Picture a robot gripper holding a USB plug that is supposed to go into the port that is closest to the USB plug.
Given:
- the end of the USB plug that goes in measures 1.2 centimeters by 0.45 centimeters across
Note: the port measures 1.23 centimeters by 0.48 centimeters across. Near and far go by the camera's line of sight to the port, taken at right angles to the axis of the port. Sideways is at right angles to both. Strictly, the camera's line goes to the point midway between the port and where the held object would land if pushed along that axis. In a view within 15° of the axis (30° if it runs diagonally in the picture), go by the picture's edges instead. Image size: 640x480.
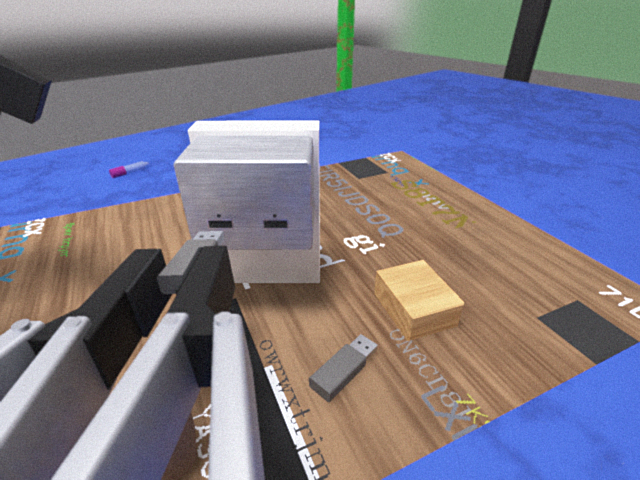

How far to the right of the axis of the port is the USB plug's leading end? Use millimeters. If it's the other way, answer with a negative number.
-1.6

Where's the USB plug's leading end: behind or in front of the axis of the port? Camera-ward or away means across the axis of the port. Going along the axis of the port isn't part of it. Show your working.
Tip at (211, 235), port at (220, 224)
Gap along the axis ≈ 16.1 mm
Pushed straight in, it lands at (219, 218)
Its miss has a component of 5.3 px toward the viewer
Scale that way ≈ 1.6 px/mm
Offset = 5.3 / 1.6 = 3.3 mm
Answer: in front
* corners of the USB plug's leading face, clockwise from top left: (198, 231), (223, 230), (224, 239), (200, 239)
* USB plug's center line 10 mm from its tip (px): (204, 245)
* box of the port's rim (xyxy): [207, 220, 232, 228]
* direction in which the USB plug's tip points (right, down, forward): [0.06, -0.46, 0.89]
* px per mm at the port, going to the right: 2.0
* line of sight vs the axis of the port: 35°
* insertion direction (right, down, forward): [0.02, -0.56, 0.83]
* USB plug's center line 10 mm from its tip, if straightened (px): (206, 247)
